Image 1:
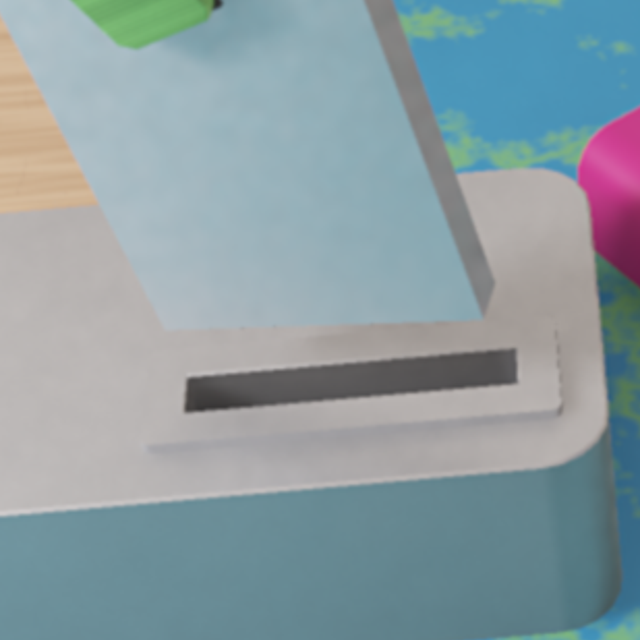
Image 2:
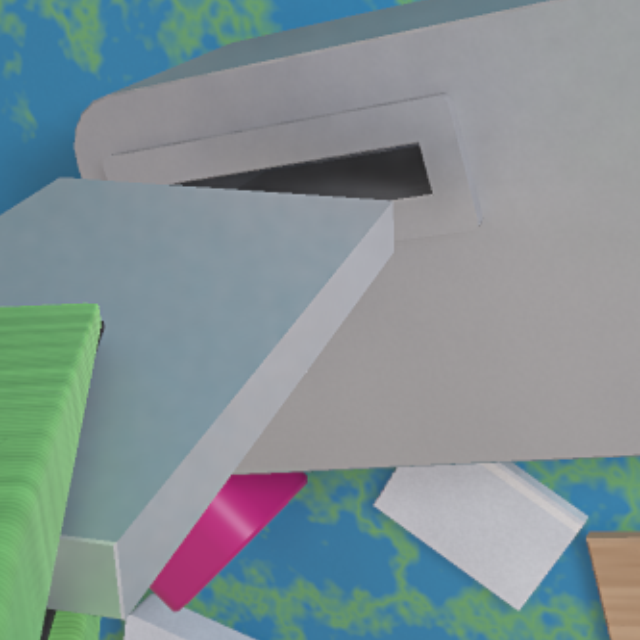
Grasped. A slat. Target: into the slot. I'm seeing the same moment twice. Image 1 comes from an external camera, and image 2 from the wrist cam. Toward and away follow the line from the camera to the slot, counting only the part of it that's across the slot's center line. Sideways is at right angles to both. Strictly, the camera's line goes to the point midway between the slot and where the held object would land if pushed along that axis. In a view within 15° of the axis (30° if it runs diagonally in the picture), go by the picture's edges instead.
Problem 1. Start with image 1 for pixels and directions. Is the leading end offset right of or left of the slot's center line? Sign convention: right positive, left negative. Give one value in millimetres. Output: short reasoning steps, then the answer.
Leading end at (328, 308), slot at (351, 379)
Gap along the axis ≈ 15.0 mm
Pushed straight in, it lands at (345, 389)
Its miss has a component of 7.9 px left
Scale that way ≈ 7.42 px/mm
Offset = 7.9 / 7.42 = 1.1 mm
Answer: -1.1

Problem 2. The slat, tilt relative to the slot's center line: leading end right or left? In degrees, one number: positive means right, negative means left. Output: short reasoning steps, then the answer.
Leading end at (328, 308)
30 mm back along its center line: (248, 127)
If it were straight, that would be at (289, 125)
The difference has a component of 41.2 px left
At about 8.39 px/mm, that's 41.2 / 8.39 = 4.9 mm
Its rear end leans asin(4.9 / 30) = 9° that way, so its leading end points right
Answer: +9

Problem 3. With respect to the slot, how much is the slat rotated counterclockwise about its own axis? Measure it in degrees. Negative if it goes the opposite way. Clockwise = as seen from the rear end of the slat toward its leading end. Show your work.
Across its leading end, its midline runs from (173, 313) to (490, 302)
Matched to the slot, that would run from (164, 344) to (494, 271)
So it's rolled about 15° clockwise
Answer: -15

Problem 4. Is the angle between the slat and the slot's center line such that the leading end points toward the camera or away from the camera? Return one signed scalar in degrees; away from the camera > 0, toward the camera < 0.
-3

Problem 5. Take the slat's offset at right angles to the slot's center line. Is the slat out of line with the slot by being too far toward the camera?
Yes

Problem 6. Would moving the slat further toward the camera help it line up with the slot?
No
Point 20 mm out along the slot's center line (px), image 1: (328, 269)
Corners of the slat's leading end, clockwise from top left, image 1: (181, 296), (496, 284), (483, 321), (165, 331)
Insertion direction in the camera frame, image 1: [0.05, 0.66, 0.75]
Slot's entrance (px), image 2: (279, 192)
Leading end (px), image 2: (224, 213)
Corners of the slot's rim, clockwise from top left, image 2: (142, 189), (417, 143), (431, 194), (157, 235)
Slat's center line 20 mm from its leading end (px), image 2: (161, 268)
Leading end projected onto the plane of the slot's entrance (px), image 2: (280, 178)

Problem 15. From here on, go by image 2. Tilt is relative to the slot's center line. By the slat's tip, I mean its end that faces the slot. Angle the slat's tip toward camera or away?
toward

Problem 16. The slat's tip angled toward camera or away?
away
